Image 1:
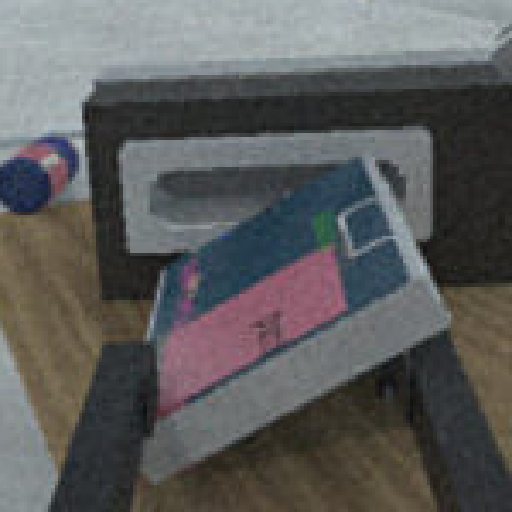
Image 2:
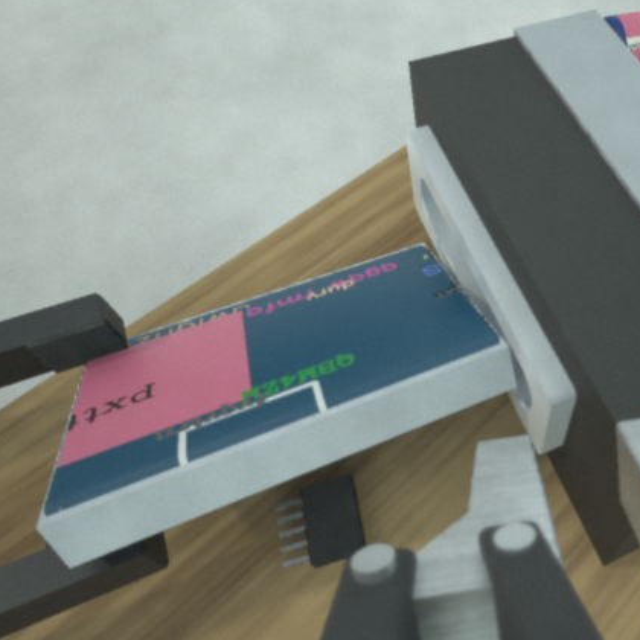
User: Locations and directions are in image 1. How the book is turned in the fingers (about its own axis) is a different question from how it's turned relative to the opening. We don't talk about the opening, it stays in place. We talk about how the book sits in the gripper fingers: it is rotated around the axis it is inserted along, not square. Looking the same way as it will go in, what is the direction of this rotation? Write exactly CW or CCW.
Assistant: CCW

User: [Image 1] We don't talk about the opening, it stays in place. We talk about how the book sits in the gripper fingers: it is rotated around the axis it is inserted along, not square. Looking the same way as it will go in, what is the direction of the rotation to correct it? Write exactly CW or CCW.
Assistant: CW

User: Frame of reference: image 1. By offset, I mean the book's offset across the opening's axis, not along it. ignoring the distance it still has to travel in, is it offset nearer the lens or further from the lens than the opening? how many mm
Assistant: further from the lens, 9.5 mm

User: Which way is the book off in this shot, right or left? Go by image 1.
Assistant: It's off to the left.

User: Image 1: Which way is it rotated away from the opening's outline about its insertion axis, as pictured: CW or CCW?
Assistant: CCW
